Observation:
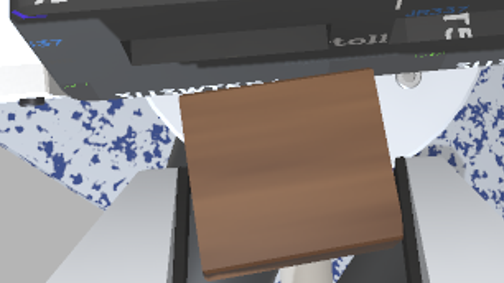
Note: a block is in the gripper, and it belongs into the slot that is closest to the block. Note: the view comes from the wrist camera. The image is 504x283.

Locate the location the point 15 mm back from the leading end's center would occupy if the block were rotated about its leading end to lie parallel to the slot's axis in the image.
(285, 196)

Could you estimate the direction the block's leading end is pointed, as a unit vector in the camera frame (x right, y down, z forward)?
[-0.19, -0.94, 0.28]

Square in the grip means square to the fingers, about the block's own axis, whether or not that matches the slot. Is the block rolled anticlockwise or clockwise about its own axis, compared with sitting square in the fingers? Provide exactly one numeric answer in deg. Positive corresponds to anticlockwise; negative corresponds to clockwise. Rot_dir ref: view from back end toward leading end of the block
-3

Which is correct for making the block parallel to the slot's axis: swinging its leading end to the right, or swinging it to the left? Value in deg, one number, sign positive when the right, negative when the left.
4

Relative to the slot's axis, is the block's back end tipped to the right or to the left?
right

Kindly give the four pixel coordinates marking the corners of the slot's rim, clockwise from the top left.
(120, 41), (331, 23), (328, 49), (131, 66)

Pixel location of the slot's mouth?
(229, 45)

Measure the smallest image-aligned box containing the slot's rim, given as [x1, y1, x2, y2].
[120, 23, 331, 66]

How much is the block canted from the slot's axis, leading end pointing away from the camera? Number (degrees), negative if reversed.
-1

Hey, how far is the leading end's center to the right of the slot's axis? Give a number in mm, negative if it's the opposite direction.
5.7

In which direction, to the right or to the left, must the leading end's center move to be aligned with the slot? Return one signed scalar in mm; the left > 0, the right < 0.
5.7

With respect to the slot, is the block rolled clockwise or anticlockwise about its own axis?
clockwise

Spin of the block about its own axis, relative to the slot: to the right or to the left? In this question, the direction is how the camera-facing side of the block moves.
right

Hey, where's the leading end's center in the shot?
(275, 89)

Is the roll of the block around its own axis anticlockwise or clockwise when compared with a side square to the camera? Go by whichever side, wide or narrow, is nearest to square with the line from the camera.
clockwise

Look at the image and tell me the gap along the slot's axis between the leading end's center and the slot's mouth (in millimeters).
5.3

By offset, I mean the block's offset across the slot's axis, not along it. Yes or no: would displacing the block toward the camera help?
Yes

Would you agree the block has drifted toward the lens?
No

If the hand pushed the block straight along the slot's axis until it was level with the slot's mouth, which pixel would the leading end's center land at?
(272, 53)
